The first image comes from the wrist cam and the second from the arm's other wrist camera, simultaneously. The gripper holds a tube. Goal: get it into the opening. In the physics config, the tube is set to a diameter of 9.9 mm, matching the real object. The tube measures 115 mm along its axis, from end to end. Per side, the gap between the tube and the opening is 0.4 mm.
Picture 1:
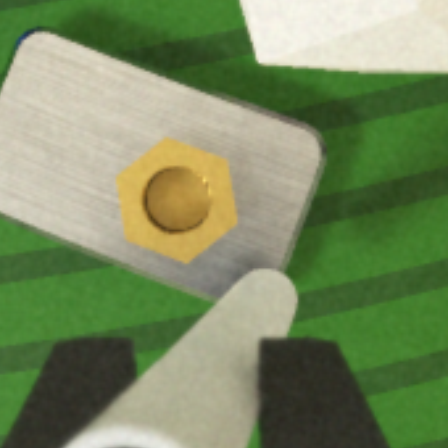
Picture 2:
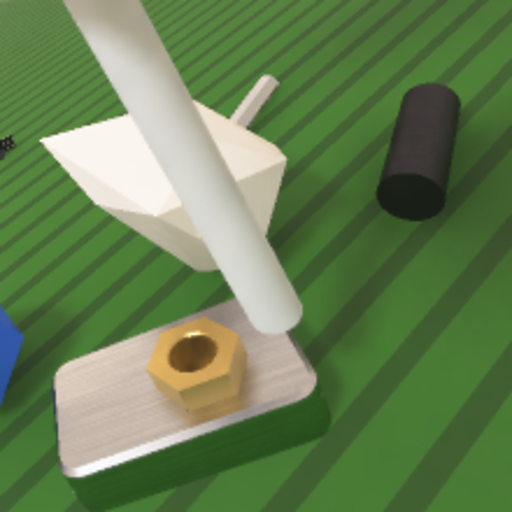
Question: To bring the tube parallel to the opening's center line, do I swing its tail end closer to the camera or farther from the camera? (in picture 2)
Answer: farther

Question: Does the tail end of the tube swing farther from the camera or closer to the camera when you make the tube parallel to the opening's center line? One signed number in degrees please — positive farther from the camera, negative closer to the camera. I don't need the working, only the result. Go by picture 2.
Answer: 2.4

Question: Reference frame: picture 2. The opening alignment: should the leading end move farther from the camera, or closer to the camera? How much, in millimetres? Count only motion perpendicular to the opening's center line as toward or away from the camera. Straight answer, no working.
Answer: farther, 9.3 mm

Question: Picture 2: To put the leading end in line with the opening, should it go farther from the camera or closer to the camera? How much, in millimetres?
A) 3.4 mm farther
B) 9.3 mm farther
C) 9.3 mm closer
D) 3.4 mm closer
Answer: B

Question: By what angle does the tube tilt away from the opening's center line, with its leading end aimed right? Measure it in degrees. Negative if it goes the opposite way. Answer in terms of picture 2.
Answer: 5.8

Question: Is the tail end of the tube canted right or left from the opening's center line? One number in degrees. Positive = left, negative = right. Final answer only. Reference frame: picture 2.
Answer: 5.8

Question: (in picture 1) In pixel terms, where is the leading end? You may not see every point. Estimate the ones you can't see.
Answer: (264, 300)

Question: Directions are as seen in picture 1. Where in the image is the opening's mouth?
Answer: (176, 200)

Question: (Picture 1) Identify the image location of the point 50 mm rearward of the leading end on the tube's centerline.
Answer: (234, 347)

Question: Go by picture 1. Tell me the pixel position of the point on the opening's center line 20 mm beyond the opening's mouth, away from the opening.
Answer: (172, 202)

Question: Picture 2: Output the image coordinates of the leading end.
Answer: (276, 313)

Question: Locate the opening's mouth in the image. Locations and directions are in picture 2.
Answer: (191, 351)

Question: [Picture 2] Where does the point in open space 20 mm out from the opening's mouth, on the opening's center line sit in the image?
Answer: (158, 281)

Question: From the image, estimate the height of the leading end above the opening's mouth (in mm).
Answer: 10.3 mm

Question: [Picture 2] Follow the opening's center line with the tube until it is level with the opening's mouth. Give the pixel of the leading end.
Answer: (291, 351)

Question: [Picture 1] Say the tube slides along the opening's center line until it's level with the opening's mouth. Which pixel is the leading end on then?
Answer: (262, 293)
